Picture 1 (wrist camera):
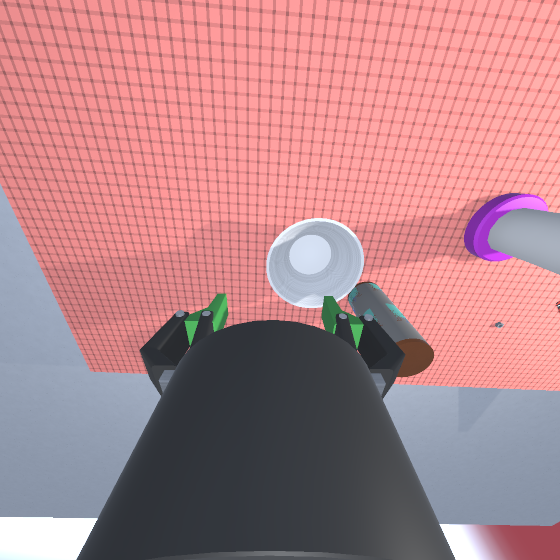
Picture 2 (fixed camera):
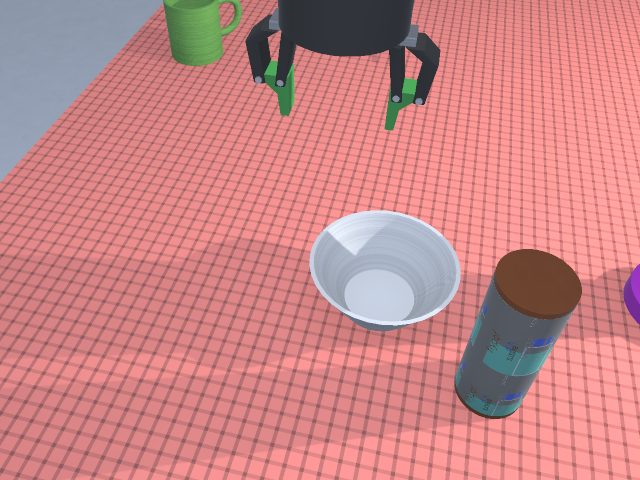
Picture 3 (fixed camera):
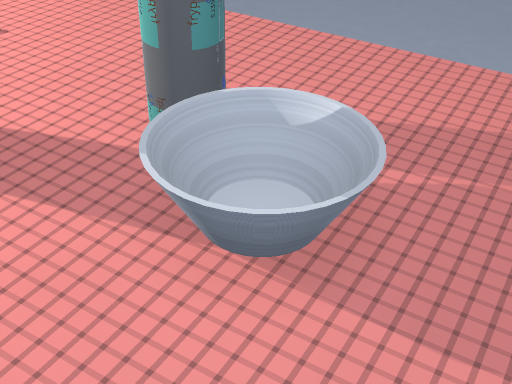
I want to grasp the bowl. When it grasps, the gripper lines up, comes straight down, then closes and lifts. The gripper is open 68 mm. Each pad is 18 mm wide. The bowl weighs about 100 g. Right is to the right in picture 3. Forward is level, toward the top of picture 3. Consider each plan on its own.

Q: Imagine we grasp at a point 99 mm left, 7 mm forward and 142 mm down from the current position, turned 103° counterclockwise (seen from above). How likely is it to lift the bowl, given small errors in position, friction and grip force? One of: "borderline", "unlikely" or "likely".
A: unlikely

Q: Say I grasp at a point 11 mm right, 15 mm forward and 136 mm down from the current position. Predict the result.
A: It swings in the fingers, since they grip too far from its center of mass.

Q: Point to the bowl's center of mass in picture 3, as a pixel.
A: (261, 184)

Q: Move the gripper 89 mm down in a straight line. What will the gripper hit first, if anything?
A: Nothing
